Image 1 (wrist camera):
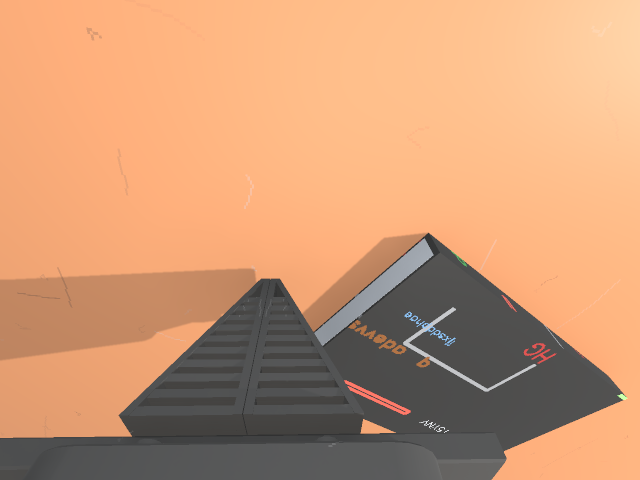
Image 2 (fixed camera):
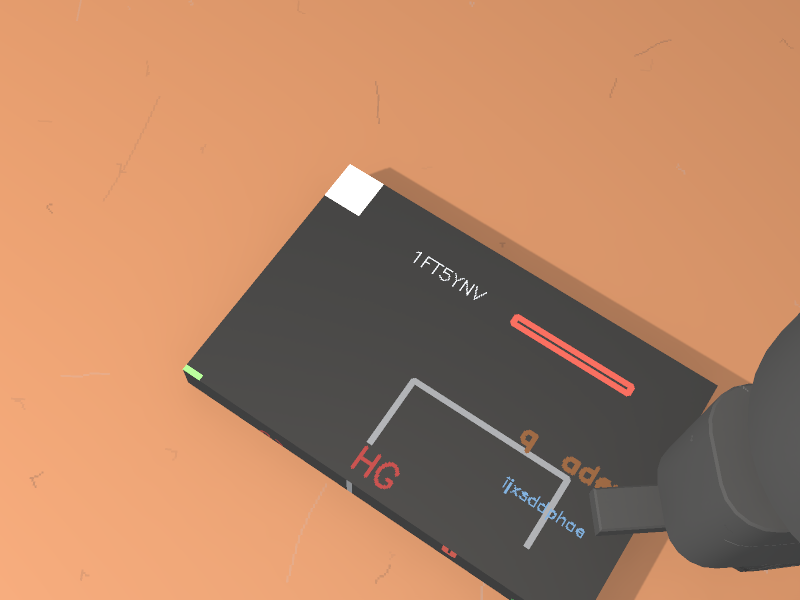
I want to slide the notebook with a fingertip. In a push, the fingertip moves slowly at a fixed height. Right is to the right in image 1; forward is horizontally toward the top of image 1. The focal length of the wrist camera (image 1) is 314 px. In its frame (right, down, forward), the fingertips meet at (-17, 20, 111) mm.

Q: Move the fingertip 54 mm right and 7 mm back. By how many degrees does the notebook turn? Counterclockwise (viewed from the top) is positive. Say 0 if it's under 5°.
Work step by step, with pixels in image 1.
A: The push goes from (272, 297) to (420, 309).
In image 1, it goes mostly right.
The center of mass is at (455, 379).
The push's line passes above the center of mass.
Pushing right, above the center of mass, turns it clockwise.
Answer: -12

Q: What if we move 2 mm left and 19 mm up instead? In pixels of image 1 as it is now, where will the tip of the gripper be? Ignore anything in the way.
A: (259, 342)
